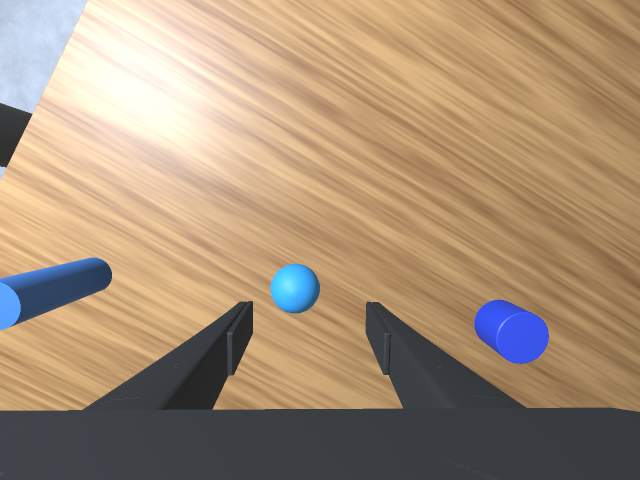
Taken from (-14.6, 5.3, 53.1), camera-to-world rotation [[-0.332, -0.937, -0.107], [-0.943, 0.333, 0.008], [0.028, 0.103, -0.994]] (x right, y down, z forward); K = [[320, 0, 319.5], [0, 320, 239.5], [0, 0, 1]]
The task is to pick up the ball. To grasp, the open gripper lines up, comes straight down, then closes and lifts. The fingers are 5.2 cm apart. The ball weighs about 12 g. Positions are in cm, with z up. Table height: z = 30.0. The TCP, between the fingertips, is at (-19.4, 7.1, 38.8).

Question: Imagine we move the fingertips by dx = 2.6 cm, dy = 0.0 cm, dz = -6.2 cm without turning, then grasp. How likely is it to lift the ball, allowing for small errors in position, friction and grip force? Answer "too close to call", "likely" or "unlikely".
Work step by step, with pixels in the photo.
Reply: Open fingertips: (255, 247) and (336, 248)
Their height above the table: 2.6 cm
Way in: clear.
Between the pads: nothing. They close 0.7 cm to the side of it.
Answer: unlikely

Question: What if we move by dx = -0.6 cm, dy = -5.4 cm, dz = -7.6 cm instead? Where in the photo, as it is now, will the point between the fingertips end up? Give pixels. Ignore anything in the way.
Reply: (385, 261)

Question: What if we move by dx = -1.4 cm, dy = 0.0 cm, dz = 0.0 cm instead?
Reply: (319, 344)

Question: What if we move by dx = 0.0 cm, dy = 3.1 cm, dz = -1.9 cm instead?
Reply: (254, 324)

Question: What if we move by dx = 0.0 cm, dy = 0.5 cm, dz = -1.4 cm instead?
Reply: (300, 310)

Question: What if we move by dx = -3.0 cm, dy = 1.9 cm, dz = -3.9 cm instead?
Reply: (297, 351)

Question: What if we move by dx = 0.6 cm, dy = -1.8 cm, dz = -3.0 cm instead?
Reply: (337, 278)

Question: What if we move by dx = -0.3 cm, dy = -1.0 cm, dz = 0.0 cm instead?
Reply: (332, 314)

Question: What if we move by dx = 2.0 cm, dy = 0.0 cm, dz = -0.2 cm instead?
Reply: (295, 276)
